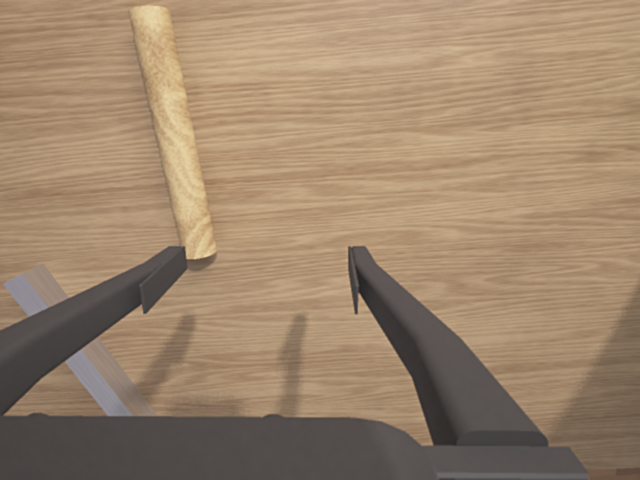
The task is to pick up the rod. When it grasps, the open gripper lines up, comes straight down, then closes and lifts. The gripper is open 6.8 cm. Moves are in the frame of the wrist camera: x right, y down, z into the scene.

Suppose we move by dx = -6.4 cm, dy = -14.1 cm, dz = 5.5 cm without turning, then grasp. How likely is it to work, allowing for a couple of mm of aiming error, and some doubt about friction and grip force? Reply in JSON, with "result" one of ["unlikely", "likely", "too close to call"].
{"result": "too close to call"}

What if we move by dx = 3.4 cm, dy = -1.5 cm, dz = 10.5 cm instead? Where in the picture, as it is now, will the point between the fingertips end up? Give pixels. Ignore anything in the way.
(336, 228)

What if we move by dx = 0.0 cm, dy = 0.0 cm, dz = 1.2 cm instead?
(269, 256)
